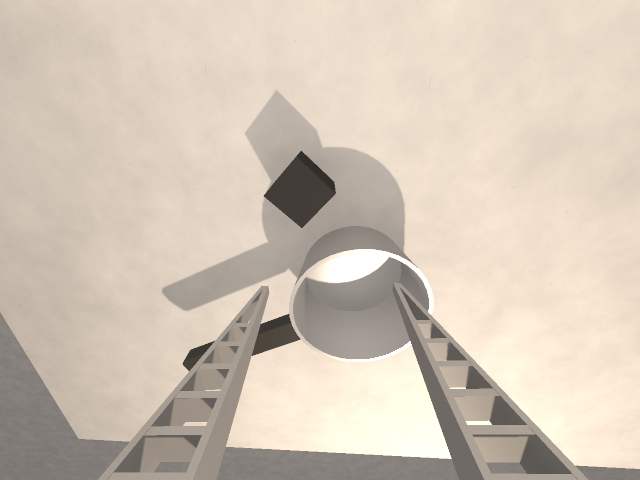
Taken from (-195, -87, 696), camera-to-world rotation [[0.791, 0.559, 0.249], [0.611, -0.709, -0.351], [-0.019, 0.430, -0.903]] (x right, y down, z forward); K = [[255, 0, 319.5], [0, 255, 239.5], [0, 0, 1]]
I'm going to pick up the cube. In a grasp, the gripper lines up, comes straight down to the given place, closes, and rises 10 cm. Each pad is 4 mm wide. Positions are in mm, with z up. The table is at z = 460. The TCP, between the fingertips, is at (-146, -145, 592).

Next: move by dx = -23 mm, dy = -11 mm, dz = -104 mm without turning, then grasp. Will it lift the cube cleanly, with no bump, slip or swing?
No

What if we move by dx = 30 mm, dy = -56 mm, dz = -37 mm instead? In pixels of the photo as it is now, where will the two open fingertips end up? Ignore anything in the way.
(272, 328) and (355, 327)

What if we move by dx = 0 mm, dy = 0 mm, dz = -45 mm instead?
(282, 247) and (376, 245)
